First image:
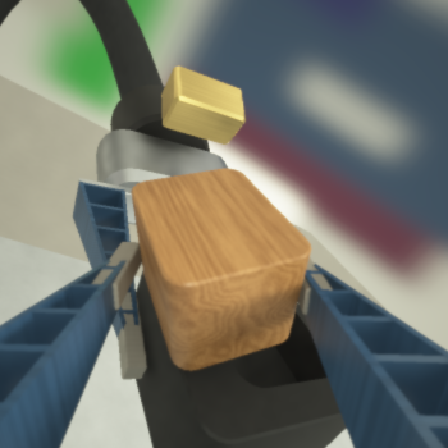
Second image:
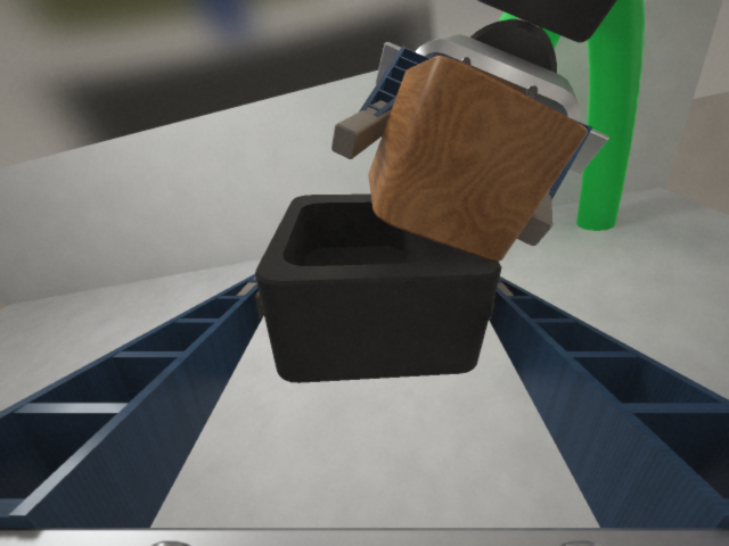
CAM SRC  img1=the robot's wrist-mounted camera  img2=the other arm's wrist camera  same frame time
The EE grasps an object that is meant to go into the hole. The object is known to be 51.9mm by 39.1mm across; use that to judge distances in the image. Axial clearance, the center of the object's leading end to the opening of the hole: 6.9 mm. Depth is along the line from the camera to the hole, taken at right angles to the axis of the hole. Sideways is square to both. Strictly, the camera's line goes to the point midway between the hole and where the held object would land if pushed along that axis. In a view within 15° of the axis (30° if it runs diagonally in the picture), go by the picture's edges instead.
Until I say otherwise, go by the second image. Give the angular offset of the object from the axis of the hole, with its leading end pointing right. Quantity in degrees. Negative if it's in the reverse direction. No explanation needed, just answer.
-21
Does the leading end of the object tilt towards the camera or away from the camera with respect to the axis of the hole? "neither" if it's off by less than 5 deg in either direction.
neither
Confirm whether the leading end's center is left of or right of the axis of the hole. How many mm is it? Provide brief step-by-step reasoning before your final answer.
Leading end at (425, 211), hole at (355, 226)
Gap along the axis ≈ 6.9 mm
Pushed straight in, it lands at (423, 231)
Its miss has a component of 67.9 px right
Scale that way ≈ 2.92 px/mm
Offset = 67.9 / 2.92 = 23.3 mm
Answer: 23.3 mm right
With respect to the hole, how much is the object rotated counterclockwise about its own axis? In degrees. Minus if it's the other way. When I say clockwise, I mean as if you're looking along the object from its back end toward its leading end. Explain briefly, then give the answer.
Across its leading end, its midline runs from (371, 191) to (474, 230)
Matched to the hole, that would run from (371, 191) to (474, 229)
So it's rolled about 2° clockwise
Answer: -2
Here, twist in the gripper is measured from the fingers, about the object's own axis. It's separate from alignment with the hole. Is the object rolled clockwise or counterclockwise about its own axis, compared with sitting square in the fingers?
Counterclockwise
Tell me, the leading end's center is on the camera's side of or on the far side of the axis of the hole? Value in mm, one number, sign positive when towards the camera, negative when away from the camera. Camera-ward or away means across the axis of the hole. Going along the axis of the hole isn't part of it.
2.4
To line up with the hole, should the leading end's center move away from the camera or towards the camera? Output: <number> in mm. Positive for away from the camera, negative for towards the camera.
2.4
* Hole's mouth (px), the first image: (259, 319)
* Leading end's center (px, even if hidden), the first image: (209, 297)
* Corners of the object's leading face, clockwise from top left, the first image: (142, 264), (231, 244), (294, 338), (178, 374)
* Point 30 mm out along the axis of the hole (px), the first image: (296, 258)
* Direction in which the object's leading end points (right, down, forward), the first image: [0.00, 0.76, 0.65]
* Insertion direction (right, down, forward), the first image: [-0.34, 0.78, 0.52]
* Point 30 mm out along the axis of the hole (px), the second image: (353, 131)
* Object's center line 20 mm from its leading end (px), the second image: (455, 150)
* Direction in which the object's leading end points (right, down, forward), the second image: [-0.36, 0.81, 0.47]
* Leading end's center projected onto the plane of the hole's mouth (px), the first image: (203, 311)
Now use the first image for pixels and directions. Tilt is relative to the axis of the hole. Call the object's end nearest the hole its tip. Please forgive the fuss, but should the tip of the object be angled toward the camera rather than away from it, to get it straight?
Yes
